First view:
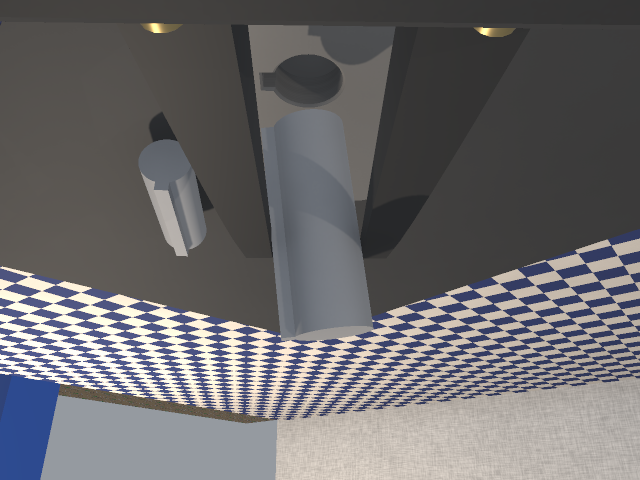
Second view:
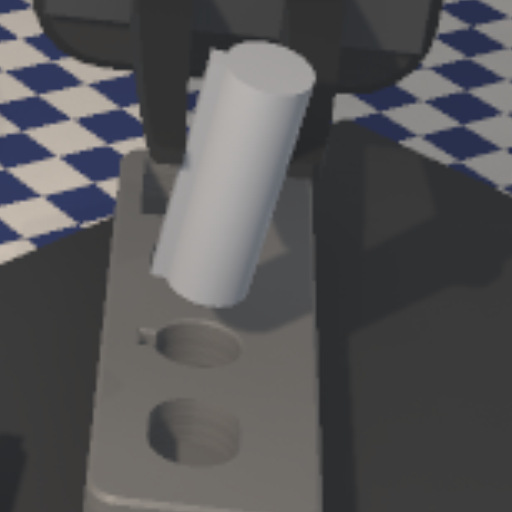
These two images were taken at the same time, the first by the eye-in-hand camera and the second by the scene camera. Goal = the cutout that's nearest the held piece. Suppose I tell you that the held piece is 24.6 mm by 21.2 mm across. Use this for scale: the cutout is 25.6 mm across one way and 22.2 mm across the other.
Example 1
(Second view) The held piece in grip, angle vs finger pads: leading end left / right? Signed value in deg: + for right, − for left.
-7
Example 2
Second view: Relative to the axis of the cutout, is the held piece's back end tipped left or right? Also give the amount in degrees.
7° right
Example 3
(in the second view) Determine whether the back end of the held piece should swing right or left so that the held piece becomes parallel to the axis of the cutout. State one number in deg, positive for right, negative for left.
-7
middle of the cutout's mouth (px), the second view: (197, 342)
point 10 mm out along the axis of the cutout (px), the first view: (308, 107)
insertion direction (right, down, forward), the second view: [-0.08, 0.81, 0.58]
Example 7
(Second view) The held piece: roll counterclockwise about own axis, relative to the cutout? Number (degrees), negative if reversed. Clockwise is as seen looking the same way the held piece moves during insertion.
0
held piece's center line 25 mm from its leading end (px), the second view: (231, 198)
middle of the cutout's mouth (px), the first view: (308, 82)
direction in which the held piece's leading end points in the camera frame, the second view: [-0.19, 0.70, 0.69]
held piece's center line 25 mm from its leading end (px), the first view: (317, 204)
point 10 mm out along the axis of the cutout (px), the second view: (202, 308)
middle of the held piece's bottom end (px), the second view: (206, 279)
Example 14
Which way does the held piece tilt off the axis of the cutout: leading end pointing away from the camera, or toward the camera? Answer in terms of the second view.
away
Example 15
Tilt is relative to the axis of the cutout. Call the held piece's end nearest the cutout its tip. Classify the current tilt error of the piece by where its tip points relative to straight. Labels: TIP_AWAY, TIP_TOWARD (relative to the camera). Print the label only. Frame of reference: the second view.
TIP_AWAY
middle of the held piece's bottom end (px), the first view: (307, 128)
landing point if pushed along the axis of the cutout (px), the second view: (198, 342)
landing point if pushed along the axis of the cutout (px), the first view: (308, 82)
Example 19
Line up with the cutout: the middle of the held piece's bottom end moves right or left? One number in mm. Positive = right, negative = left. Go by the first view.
0
